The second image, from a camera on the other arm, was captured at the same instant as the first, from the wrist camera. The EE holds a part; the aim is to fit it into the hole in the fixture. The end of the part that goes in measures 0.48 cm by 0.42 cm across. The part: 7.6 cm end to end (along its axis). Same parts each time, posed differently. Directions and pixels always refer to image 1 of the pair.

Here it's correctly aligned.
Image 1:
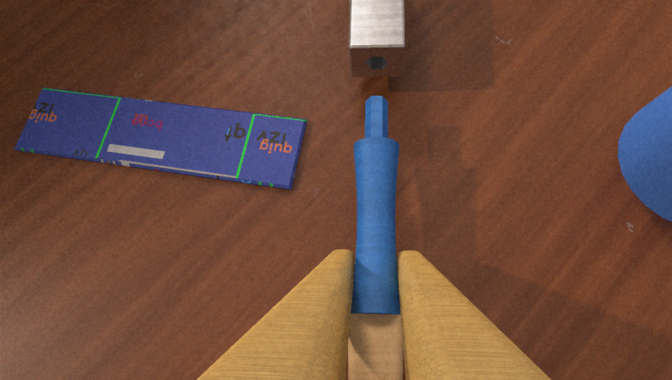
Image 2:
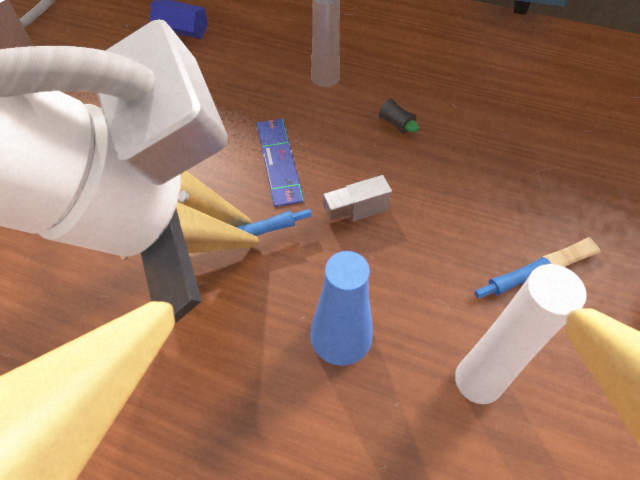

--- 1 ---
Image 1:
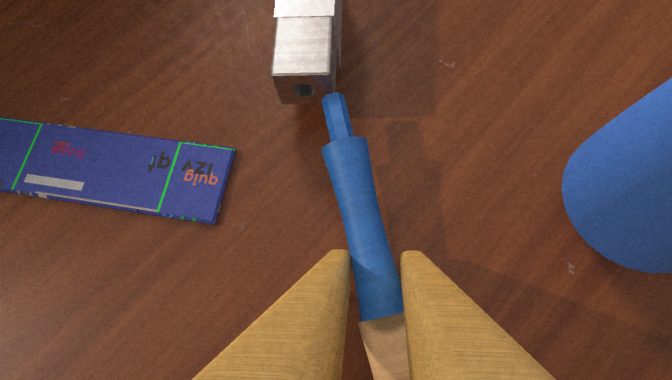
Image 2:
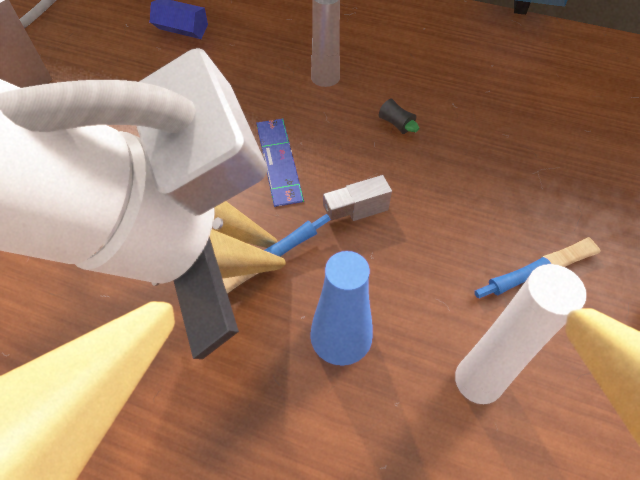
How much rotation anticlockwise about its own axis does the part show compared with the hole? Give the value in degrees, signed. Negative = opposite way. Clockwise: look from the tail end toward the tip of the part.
0
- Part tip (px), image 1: [332, 97]
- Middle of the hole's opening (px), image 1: [303, 90]
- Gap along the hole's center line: 1.4 mm

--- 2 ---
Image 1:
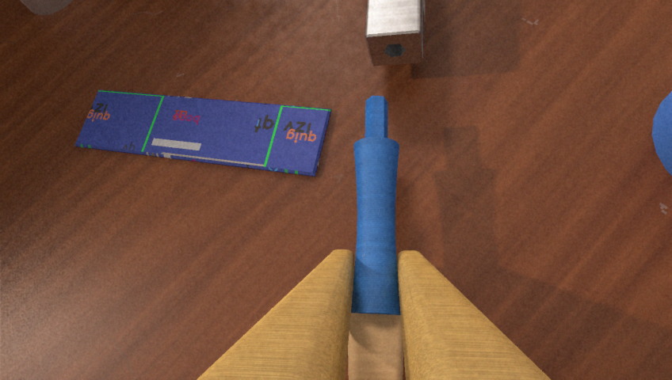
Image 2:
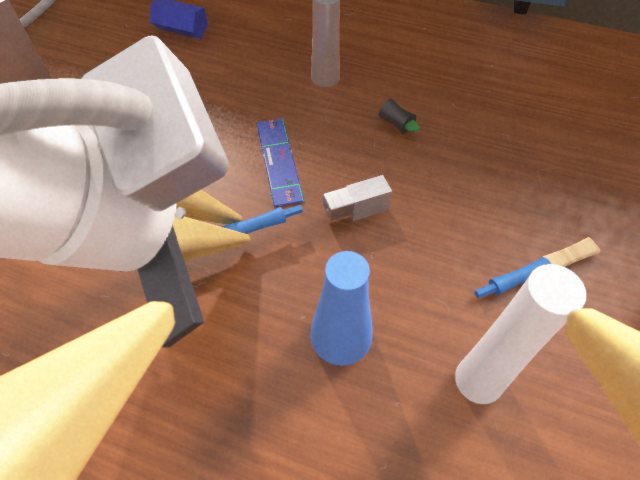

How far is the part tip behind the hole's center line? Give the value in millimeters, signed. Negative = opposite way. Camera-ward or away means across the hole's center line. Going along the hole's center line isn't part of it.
-1.2

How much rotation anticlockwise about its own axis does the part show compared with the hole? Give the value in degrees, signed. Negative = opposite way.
-16
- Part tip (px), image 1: [376, 100]
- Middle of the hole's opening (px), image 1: [394, 50]
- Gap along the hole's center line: 14.0 mm
